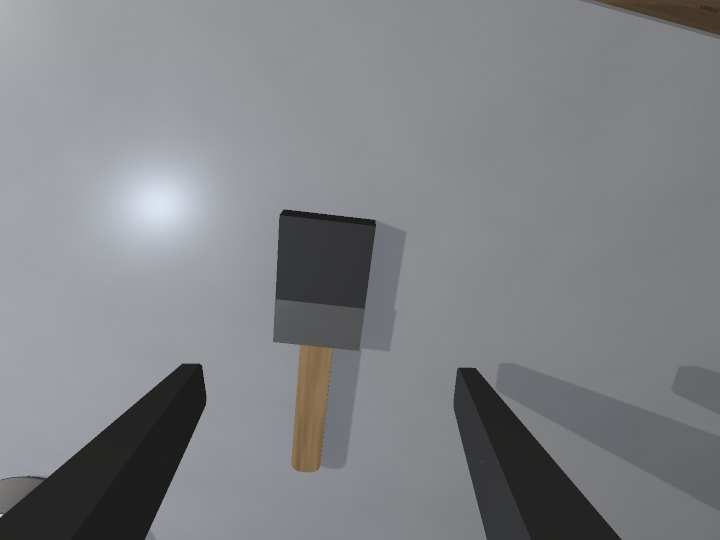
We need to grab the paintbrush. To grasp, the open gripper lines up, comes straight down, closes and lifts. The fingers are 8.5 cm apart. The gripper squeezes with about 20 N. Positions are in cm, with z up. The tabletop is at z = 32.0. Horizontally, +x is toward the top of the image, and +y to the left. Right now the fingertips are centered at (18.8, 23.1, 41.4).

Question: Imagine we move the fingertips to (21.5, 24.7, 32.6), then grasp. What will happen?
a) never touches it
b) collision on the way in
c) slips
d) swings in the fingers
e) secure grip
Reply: e
